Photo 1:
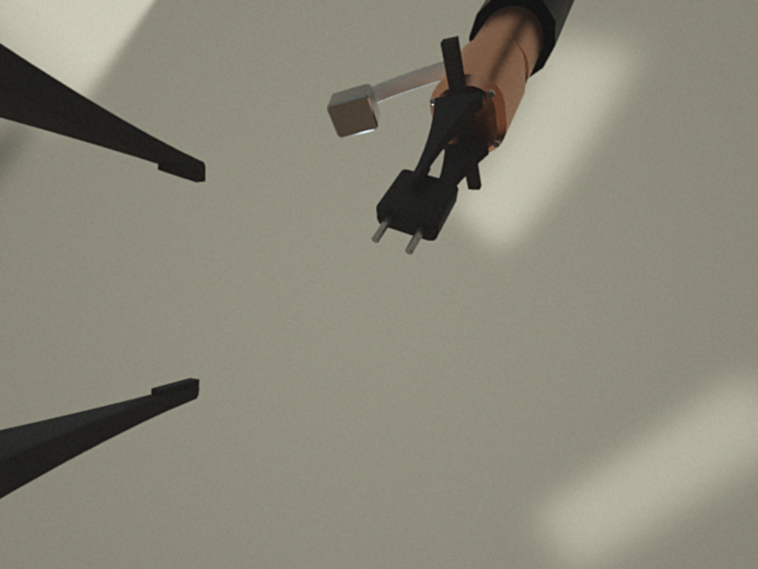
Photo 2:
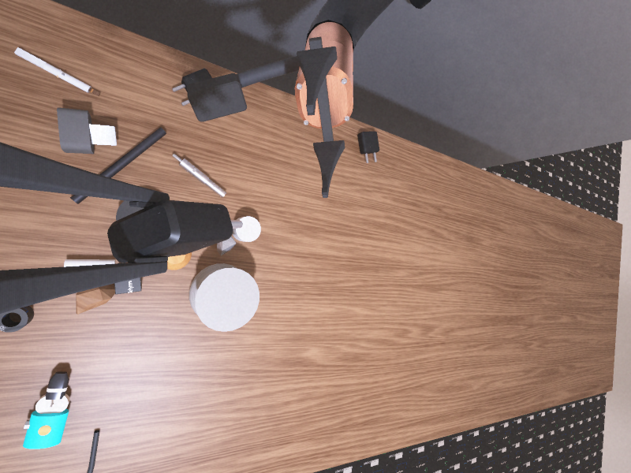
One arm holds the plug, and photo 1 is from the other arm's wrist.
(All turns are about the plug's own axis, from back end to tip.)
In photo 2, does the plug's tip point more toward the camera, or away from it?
away
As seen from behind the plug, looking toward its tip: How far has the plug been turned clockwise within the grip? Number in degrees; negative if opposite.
-18
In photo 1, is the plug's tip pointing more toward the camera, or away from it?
toward
